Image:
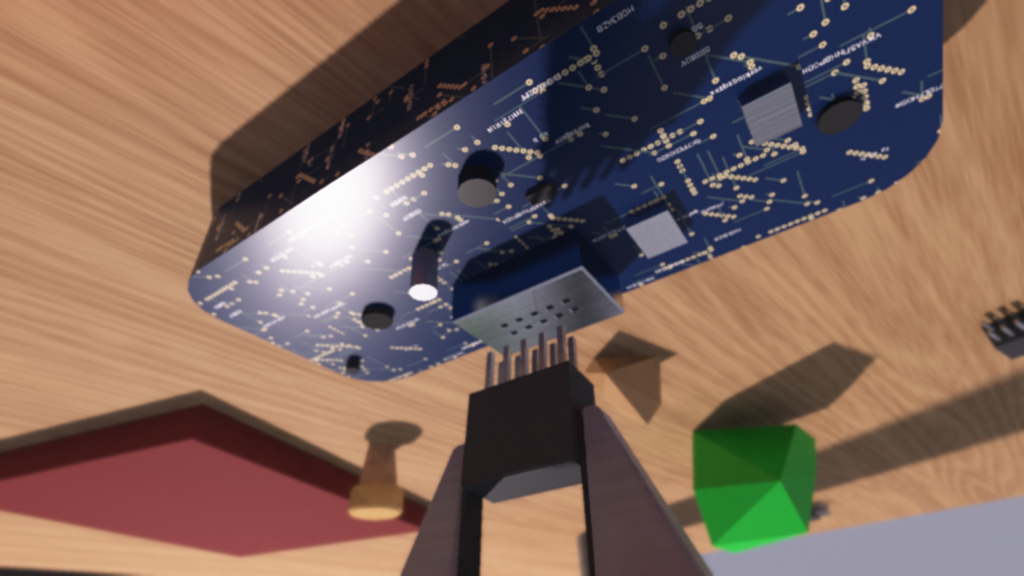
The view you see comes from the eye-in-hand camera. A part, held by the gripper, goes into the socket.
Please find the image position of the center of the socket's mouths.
(539, 318)

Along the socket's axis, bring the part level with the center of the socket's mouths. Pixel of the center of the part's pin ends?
(526, 294)

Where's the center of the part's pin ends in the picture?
(530, 346)

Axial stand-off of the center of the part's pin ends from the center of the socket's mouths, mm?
10.7 mm

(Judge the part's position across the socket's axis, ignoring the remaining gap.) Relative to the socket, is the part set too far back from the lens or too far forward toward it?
Too far forward toward the lens, 8.4 mm.

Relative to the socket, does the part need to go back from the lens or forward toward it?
Back from the lens, 8.4 mm.

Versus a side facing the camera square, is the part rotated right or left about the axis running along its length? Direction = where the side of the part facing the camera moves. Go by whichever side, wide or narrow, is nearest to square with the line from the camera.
left

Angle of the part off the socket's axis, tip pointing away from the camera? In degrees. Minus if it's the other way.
6

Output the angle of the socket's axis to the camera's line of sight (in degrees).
58

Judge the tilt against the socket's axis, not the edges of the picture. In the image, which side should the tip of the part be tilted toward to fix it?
Left

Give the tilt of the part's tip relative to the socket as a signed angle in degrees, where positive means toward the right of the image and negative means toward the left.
+4°

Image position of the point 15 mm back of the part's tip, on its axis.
(530, 427)
